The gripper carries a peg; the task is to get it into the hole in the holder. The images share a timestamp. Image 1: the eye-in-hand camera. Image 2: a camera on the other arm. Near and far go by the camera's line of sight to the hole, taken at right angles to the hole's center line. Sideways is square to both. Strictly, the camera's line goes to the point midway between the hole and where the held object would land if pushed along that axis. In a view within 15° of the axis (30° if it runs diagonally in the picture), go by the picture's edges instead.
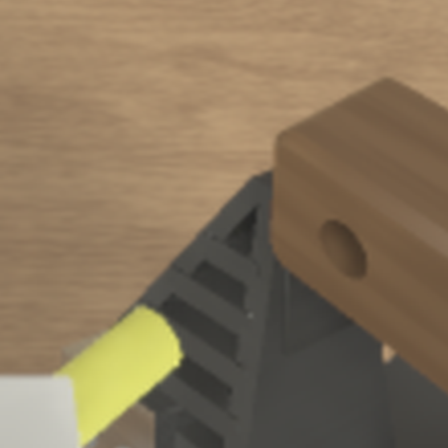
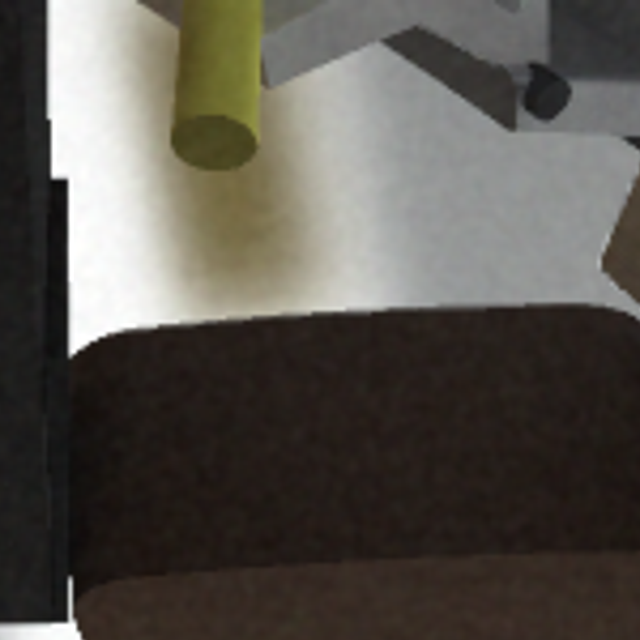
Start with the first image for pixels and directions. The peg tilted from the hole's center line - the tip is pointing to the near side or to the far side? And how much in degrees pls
2 deg to the far side
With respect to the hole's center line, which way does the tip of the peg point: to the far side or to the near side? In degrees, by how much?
2 deg to the far side
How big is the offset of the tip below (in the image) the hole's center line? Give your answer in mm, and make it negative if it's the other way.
-1.8
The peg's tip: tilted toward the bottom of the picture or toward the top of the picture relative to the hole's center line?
up
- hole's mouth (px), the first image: (343, 249)
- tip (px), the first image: (156, 336)
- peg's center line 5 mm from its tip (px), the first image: (117, 368)
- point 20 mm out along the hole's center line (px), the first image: (190, 342)
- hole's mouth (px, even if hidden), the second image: (269, 397)
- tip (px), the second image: (213, 143)
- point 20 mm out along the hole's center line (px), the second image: (240, 157)
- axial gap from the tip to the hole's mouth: 22.6 mm
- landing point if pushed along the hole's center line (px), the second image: (242, 408)
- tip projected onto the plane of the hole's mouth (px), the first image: (331, 232)
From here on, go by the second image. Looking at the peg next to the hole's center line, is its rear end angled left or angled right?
right
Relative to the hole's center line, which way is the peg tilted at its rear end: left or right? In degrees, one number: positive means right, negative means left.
7
